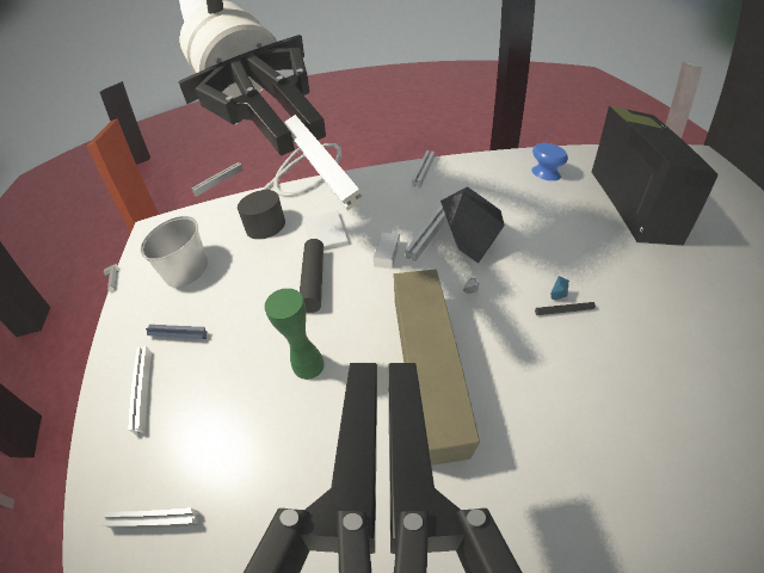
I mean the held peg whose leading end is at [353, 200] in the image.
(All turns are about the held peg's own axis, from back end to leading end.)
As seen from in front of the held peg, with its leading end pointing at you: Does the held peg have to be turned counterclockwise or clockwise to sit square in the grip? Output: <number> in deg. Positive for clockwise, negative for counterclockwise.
15.2

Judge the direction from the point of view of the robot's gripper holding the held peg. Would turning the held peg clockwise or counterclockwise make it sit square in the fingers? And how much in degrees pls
15.2° counterclockwise
